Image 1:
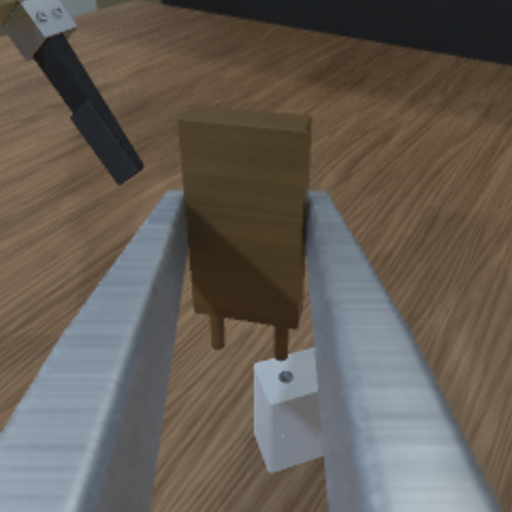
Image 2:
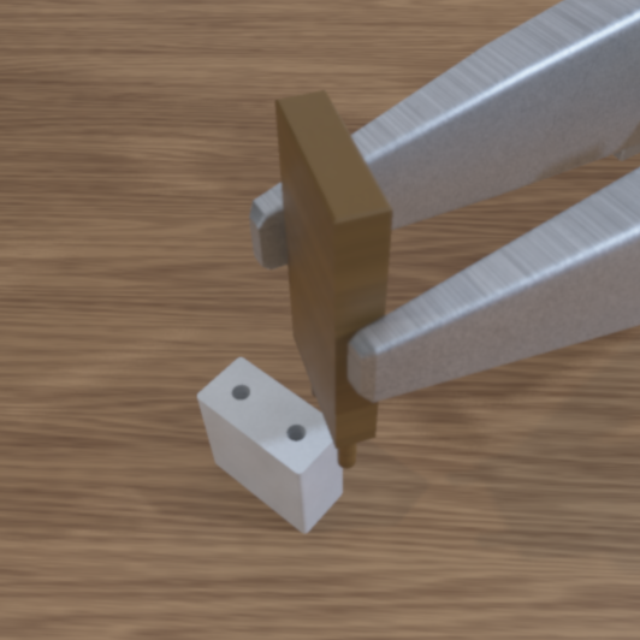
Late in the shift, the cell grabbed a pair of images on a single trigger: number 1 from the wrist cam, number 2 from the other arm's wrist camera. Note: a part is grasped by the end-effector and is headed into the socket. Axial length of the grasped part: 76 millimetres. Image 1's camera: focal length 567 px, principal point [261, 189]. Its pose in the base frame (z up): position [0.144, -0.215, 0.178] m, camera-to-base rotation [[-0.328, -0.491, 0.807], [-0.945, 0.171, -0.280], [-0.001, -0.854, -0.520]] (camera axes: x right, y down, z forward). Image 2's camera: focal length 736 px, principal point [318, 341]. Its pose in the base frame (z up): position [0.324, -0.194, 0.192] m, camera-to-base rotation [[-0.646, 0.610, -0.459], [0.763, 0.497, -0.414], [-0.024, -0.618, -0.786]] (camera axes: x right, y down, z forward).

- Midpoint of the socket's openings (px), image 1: [313, 369]
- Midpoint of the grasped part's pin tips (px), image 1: [249, 351]
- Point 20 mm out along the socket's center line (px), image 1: [316, 323]
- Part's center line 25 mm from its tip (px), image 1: [248, 287]
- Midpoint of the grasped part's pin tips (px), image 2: [332, 425]
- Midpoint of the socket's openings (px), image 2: [268, 412]
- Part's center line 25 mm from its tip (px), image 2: [332, 359]
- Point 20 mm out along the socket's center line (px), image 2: [261, 365]
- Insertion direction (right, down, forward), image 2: [0.02, 0.62, 0.79]
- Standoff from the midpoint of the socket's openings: 15.5 mm
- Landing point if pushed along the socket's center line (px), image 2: [333, 459]
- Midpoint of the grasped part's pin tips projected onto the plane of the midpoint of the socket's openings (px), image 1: [250, 387]

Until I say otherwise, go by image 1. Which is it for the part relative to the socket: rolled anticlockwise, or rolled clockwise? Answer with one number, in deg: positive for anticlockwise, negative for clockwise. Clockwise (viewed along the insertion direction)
-32

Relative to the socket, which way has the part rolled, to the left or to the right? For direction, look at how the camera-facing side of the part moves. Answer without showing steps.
Left

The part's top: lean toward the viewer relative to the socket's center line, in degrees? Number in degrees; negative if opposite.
0

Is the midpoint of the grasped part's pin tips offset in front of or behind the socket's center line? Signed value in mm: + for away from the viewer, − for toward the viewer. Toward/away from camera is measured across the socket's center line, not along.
-8.1

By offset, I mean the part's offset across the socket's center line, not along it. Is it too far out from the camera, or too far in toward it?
Too far in toward the camera, 8.1 mm.

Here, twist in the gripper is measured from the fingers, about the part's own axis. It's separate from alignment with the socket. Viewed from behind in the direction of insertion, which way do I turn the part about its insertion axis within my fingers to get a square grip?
Anticlockwise
